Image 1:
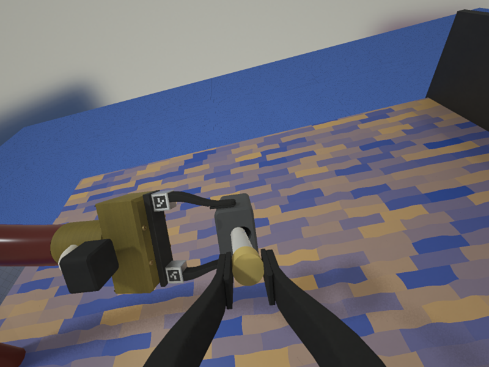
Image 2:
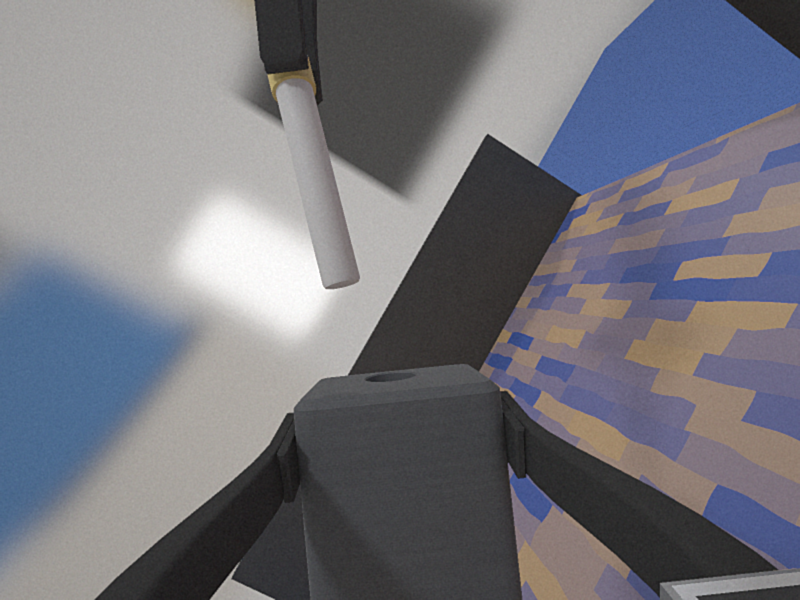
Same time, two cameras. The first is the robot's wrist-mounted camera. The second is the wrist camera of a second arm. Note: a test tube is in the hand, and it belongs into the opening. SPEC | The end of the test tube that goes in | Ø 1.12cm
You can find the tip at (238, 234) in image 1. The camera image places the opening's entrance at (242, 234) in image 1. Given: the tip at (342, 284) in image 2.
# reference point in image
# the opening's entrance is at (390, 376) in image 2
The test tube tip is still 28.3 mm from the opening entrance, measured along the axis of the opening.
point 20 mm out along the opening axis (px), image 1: (243, 243)
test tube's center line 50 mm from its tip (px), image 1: (243, 253)
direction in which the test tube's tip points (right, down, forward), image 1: [-0.06, 0.03, 1.00]
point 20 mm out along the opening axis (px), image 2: (384, 309)
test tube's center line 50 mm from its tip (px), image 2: (303, 127)
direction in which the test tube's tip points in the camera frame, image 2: [0.25, 0.96, -0.10]
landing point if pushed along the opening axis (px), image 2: (351, 382)
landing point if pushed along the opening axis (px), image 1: (238, 222)
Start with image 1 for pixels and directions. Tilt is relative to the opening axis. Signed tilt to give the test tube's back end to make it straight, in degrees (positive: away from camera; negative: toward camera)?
+9.2°
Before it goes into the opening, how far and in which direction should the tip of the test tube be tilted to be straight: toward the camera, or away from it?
9.2° toward the camera
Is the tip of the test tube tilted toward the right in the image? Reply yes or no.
no
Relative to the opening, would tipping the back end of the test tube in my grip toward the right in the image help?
No
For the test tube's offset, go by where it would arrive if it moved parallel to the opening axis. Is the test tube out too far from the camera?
No
